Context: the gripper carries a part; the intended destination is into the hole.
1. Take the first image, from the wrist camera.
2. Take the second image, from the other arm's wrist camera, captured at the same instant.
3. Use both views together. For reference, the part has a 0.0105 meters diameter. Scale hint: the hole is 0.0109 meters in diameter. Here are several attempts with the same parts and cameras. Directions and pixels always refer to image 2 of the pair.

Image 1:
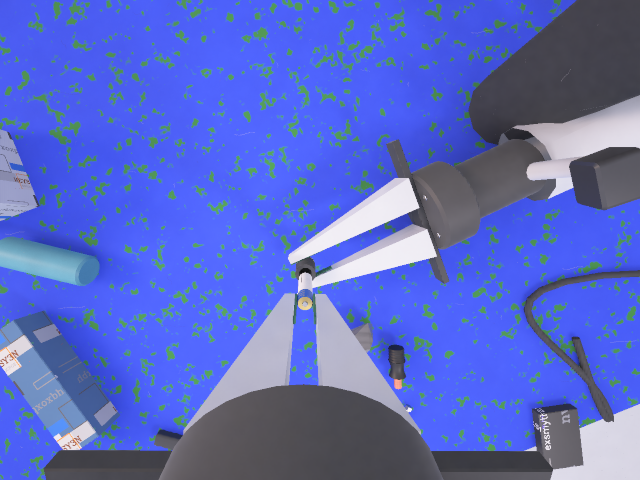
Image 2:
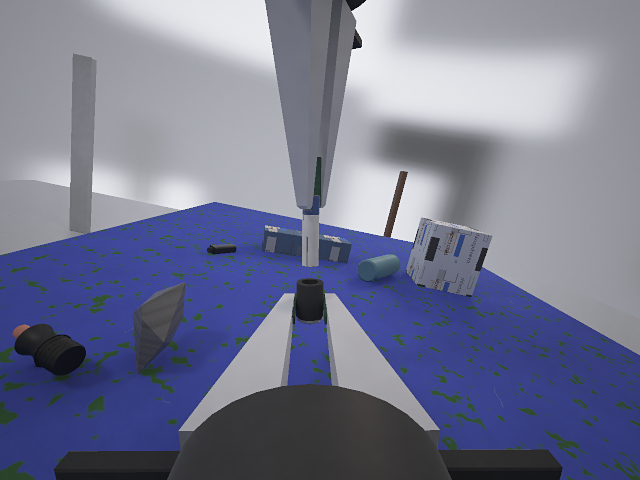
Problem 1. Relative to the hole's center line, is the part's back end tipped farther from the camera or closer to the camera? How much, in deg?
0 degrees

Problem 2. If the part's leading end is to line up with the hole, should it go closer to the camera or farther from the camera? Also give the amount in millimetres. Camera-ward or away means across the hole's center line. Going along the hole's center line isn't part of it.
0 mm

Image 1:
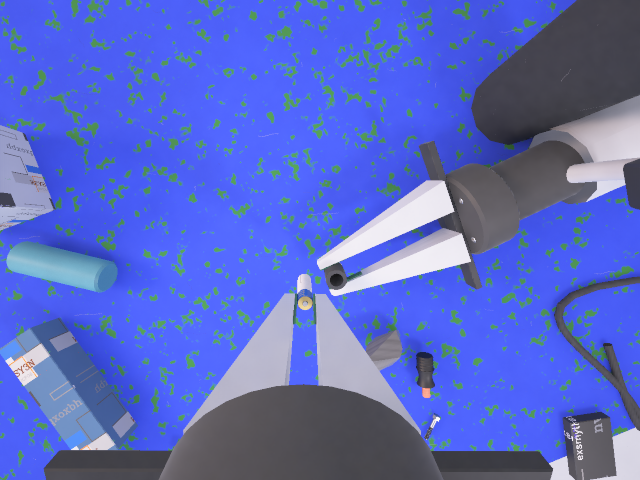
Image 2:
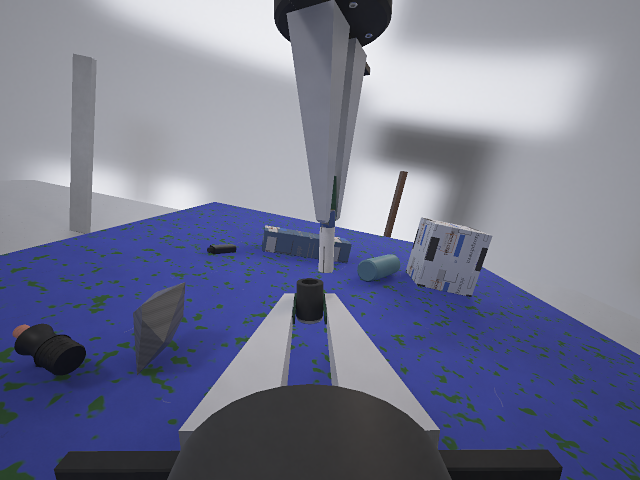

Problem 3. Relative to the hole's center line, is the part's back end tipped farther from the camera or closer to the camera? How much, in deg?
1 degree closer

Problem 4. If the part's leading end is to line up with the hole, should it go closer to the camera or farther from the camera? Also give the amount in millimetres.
24 mm closer

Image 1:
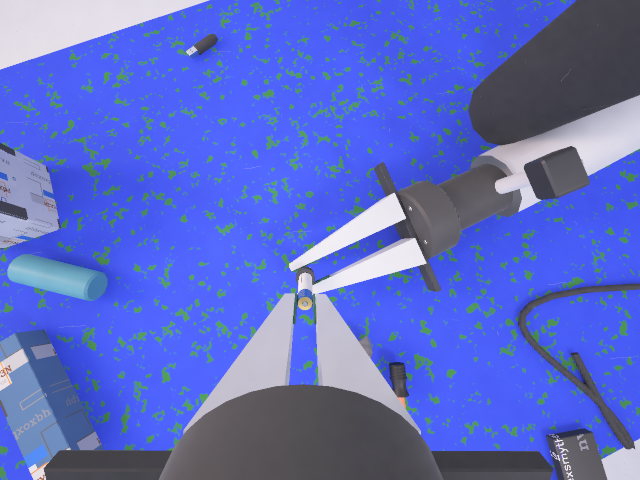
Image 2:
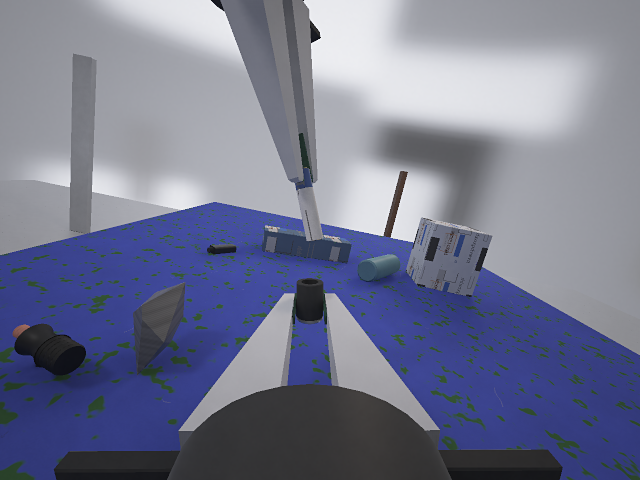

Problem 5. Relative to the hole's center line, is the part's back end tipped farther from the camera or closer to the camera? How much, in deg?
6 degrees farther

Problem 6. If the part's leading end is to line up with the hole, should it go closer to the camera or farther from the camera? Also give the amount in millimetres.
1 mm farther

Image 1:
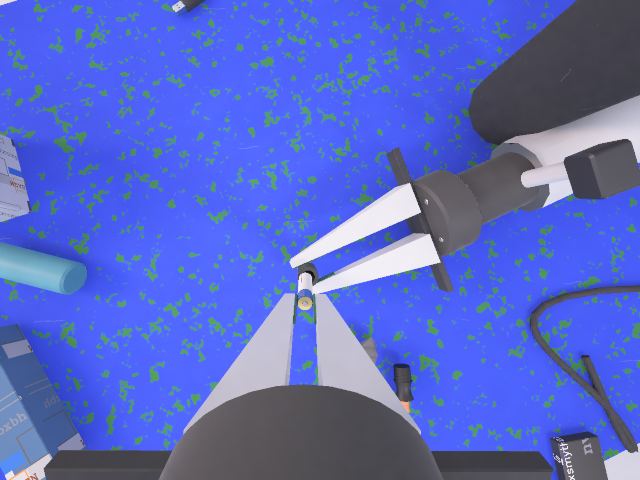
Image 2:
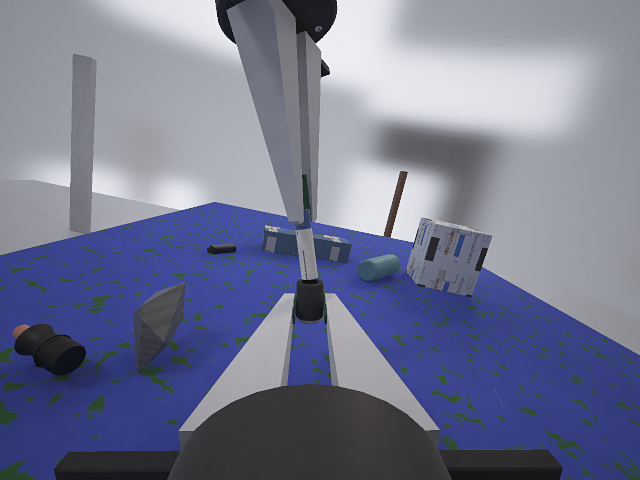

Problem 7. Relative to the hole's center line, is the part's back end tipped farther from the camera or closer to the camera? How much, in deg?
6 degrees farther

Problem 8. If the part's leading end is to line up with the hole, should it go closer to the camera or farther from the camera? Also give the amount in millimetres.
2 mm closer
